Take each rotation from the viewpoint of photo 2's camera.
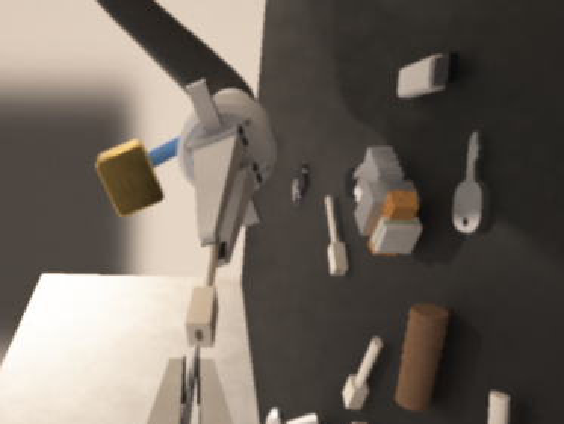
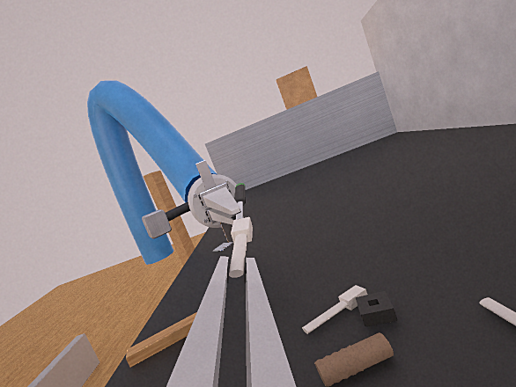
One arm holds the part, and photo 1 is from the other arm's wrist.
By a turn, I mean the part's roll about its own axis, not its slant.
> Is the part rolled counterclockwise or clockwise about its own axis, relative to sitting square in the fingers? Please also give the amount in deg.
counterclockwise, 17°
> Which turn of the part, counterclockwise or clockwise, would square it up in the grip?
clockwise
